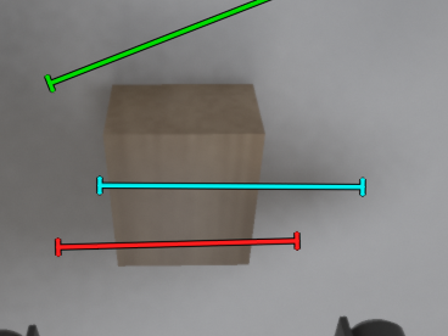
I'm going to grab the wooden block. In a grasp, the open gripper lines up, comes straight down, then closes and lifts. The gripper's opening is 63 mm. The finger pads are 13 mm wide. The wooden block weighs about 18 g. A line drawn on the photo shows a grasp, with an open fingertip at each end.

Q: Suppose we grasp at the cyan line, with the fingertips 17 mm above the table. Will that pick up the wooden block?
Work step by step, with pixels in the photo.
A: Open fingertips: (99, 185) and (362, 187)
Way in: clear.
The fingers overlap it by 4 mm from their tips.
Width at the pads: 33 mm
Once gripped, the pads press on it head-on.
Weight: about 18 g
Center of mass: (183, 178), 3 mm horizontally from the middle of where it's gripped
The pads can hold that.
Answer: Yes.
